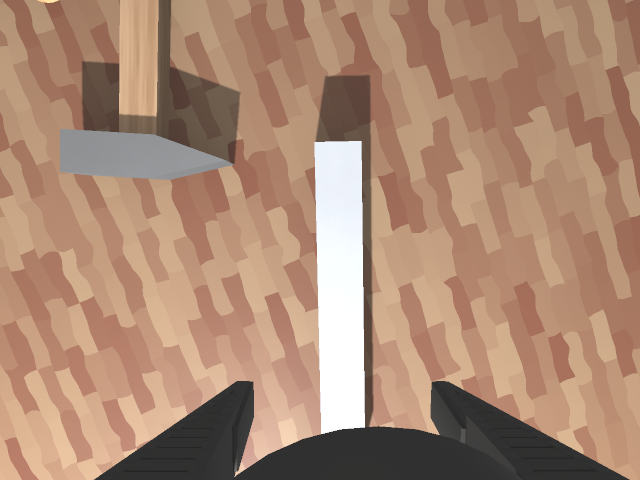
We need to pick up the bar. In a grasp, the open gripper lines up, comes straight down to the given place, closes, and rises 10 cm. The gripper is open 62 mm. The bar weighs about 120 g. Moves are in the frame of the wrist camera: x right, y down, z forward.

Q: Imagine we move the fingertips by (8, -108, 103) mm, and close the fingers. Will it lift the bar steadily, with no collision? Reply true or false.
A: true

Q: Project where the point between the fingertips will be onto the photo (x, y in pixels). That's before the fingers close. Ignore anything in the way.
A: (346, 156)

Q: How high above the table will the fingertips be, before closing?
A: 4 mm

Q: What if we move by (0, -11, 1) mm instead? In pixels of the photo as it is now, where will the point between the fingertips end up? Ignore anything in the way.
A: (342, 366)

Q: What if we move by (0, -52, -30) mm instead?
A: (349, 252)

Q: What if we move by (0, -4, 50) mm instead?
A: (336, 348)

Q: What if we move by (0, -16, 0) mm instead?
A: (342, 354)

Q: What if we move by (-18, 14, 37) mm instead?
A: (297, 396)

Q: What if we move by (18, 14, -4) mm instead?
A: (396, 444)

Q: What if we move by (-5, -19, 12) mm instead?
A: (326, 336)
